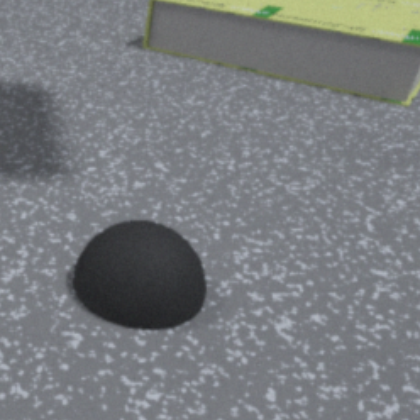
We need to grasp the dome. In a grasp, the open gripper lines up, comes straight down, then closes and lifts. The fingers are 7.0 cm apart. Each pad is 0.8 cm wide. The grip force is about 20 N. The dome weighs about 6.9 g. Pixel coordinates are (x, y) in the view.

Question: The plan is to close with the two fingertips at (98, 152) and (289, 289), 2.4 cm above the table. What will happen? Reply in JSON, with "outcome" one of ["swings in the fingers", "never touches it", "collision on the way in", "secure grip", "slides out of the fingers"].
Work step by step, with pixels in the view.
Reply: Way in: clear.
Between the pads: nothing. They close 0.6 cm short of it.
Answer: {"outcome": "never touches it"}
